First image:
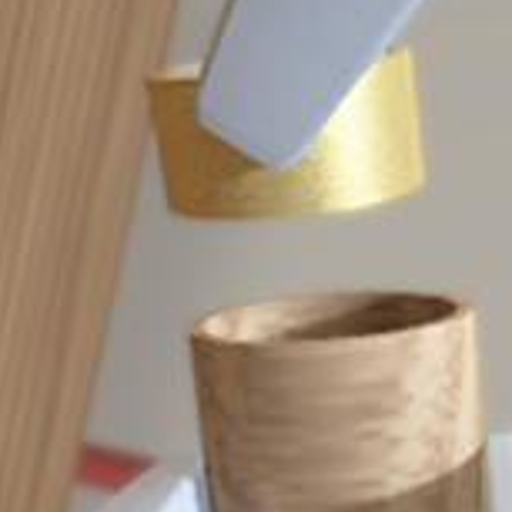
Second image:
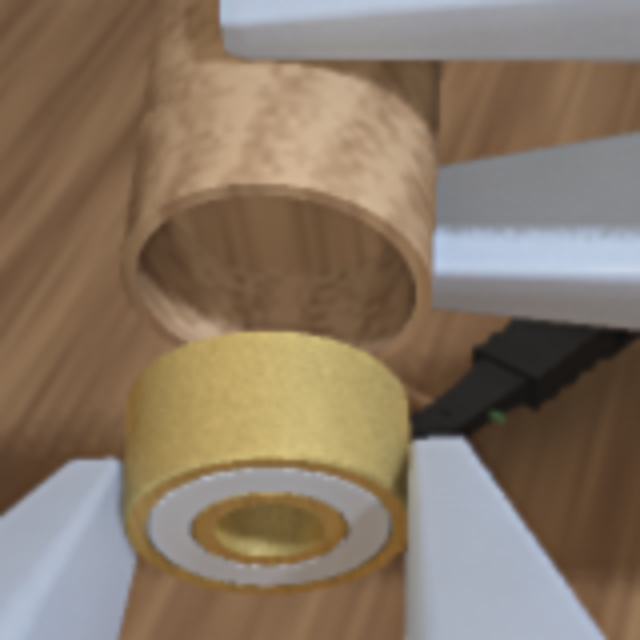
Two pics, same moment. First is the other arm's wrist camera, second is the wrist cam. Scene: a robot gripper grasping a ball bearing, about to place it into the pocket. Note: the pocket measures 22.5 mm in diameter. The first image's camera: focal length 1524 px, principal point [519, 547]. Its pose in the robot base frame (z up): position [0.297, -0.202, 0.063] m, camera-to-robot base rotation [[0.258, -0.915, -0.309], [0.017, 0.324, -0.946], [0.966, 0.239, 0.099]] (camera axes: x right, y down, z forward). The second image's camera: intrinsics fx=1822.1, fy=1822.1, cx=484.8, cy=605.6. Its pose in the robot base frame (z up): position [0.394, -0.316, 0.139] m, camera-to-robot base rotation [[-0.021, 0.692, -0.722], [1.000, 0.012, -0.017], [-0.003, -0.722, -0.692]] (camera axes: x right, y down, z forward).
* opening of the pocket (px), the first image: [331, 315]
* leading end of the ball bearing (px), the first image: [296, 192]
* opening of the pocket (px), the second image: [277, 288]
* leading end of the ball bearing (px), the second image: [268, 411]
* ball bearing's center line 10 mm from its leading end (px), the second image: [269, 522]
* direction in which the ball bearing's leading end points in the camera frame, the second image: [-0.06, -0.90, 0.44]
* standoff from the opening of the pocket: 10.7 mm
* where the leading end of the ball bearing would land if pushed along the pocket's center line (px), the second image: [278, 303]
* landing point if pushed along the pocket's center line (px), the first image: [309, 316]
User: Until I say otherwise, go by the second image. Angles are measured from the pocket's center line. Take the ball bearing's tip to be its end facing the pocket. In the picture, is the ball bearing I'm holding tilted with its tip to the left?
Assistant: Yes
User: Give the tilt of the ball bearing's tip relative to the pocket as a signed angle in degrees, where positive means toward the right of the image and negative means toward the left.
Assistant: -5°
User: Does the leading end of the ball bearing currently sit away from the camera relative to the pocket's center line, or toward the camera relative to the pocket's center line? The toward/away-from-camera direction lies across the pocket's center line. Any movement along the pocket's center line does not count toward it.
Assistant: away
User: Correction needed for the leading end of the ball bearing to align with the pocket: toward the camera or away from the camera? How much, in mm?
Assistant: toward, 2.0 mm
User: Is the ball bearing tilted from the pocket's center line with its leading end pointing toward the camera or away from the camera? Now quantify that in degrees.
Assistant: toward, 1 degree
